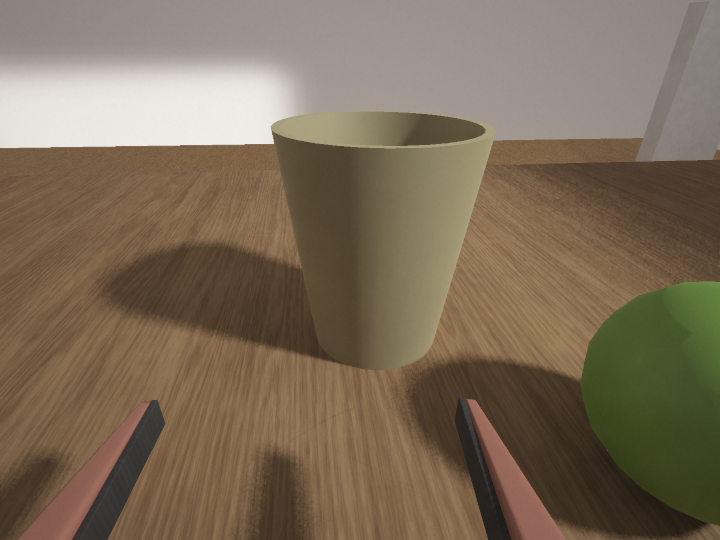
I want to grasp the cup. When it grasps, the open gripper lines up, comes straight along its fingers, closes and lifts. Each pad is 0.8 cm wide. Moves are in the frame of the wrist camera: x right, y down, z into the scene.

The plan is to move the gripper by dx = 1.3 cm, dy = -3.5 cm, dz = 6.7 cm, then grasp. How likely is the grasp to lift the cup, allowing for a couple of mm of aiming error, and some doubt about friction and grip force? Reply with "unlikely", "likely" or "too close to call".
unlikely

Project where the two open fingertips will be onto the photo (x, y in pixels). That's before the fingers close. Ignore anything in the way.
(274, 269) and (448, 268)

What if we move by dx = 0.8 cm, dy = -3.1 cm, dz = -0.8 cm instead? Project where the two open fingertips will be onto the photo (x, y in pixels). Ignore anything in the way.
(181, 284) and (499, 284)

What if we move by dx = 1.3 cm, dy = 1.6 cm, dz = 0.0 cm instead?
(216, 476) and (509, 472)
